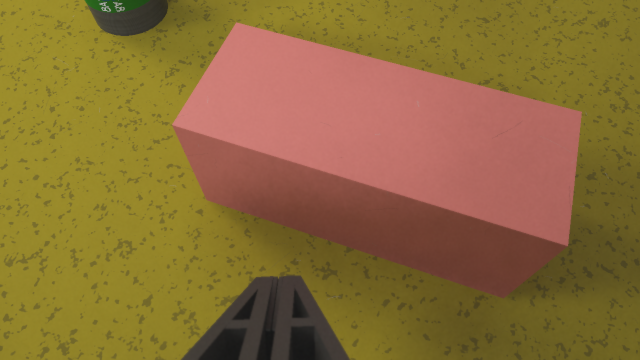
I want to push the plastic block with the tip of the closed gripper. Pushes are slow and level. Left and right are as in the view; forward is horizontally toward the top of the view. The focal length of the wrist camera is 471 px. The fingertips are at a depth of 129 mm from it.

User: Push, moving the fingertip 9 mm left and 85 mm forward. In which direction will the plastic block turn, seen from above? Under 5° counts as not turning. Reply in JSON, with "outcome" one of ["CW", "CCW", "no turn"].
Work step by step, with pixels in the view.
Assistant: The push goes from (279, 302) to (263, 67).
In the view, it goes mostly up.
The center of mass is at (370, 161). Projected to the push's height, it's at (376, 129).
The push's line passes left of the center of mass.
Pushing up, left of the center of mass, turns it clockwise.
Answer: {"outcome": "CW"}
